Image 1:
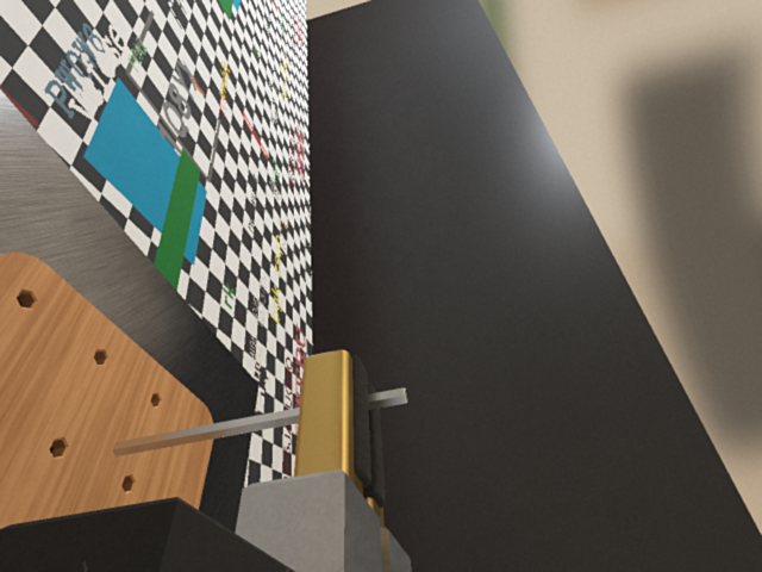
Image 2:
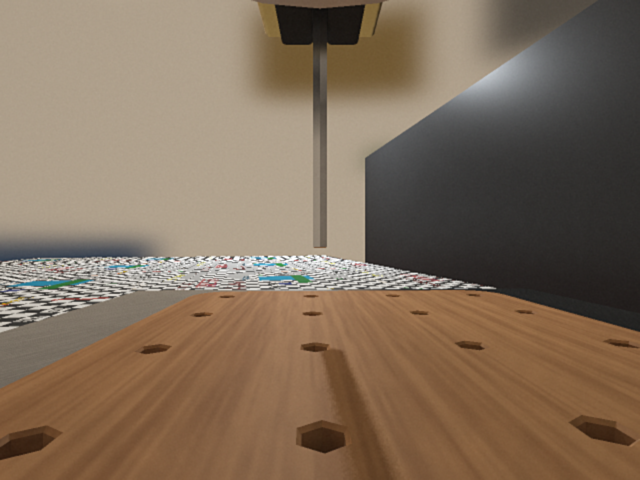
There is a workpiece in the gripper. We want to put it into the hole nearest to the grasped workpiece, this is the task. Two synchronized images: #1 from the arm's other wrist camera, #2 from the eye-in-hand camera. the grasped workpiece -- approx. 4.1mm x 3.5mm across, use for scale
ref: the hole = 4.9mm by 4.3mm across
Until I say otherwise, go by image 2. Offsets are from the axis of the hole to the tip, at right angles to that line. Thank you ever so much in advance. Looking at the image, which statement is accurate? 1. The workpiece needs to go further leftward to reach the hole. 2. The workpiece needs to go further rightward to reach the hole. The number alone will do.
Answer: 1
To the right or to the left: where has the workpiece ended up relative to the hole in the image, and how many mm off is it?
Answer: To the right, 2 mm
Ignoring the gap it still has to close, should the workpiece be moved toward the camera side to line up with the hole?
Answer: No
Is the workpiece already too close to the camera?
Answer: Yes
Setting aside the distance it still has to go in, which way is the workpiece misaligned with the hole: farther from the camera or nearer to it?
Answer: Nearer
